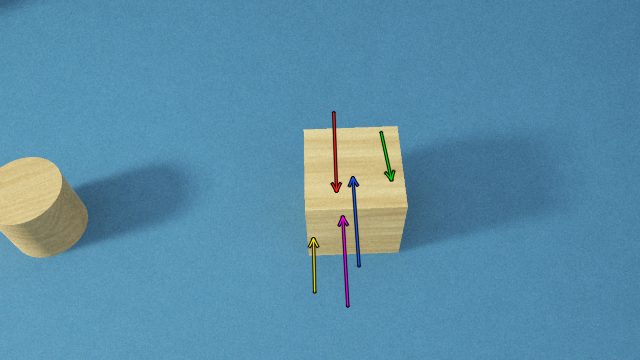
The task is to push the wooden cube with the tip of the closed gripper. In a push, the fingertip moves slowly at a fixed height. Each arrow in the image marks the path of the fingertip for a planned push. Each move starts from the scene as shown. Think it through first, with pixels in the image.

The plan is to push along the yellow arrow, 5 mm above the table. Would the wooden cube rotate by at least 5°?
Center of mass: (352, 192)
Path: (314, 292) to (313, 238)
Looking along the push, its line passes 23 mm left of the center of mass.
Pushing on the left turns it clockwise.
Answer: Yes

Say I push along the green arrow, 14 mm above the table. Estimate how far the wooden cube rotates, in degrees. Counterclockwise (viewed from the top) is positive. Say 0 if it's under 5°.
Center of mass: (352, 192)
Path: (381, 132) to (391, 179)
Looking along the push, its line passes 26 mm left of the center of mass.
Pushing on the left turns it clockwise.
Answer: -34
